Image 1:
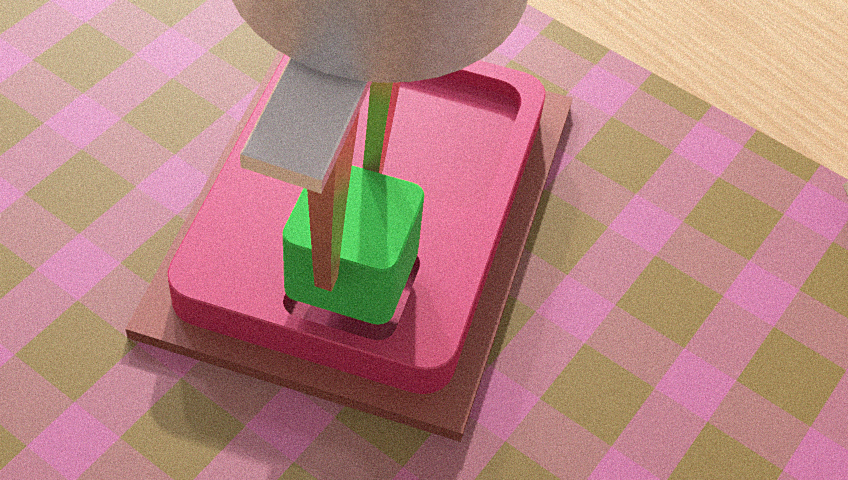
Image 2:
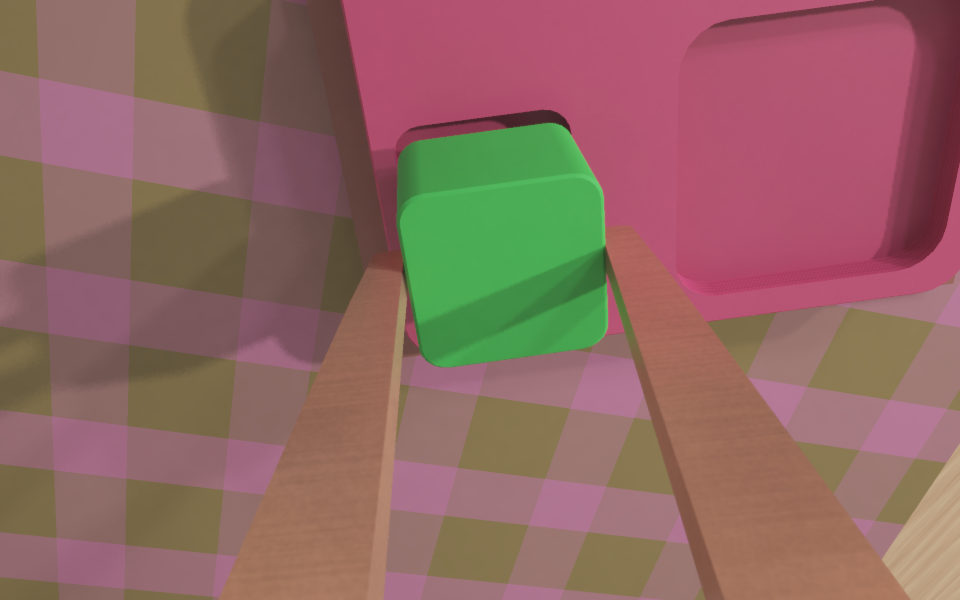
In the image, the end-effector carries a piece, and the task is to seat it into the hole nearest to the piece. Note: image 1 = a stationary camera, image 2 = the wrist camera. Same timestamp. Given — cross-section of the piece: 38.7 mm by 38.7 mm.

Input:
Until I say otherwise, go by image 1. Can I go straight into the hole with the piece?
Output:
Yes. It's lined up and straight, so guide it straight in.
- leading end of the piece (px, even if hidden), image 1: (352, 269)
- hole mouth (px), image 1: (352, 281)
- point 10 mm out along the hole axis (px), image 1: (353, 265)
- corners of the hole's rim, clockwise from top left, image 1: (318, 222), (424, 254), (389, 344), (277, 310)
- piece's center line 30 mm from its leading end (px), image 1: (354, 215)
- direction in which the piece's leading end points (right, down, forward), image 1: [-0.07, 0.61, 0.79]
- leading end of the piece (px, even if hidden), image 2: (492, 212)
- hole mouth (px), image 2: (489, 201)
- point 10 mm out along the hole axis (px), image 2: (493, 218)
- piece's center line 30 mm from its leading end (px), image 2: (507, 275)
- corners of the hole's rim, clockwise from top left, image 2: (389, 129), (570, 105), (578, 265), (417, 286)
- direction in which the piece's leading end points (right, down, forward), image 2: [-0.08, -0.50, 0.86]
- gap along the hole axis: 7 mm
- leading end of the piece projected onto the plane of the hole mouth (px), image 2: (489, 200)
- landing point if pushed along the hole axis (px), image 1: (351, 281)
